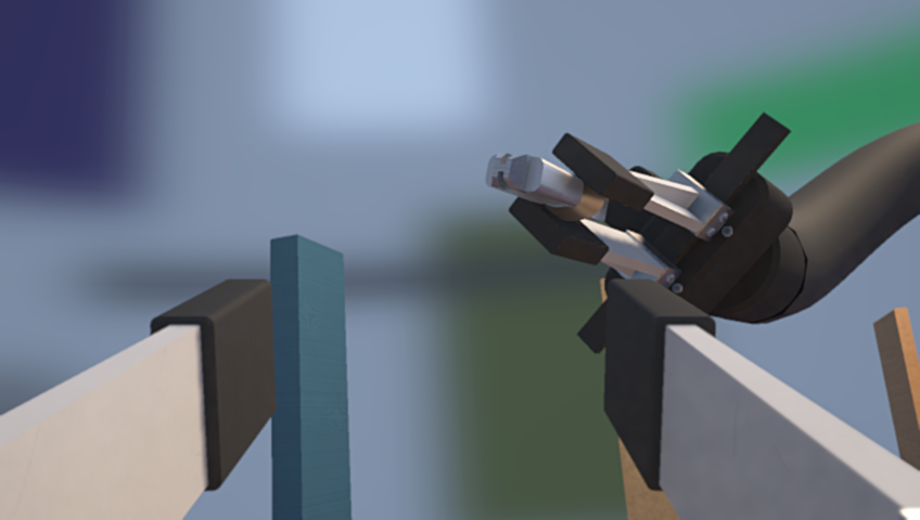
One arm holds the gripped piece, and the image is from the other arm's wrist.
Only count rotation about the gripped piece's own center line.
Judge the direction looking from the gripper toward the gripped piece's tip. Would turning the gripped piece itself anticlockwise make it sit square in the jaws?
yes
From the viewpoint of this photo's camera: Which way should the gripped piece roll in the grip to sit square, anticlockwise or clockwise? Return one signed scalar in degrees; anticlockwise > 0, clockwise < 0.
-32
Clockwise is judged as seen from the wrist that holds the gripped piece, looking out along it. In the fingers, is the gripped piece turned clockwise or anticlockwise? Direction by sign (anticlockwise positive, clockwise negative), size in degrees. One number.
-32
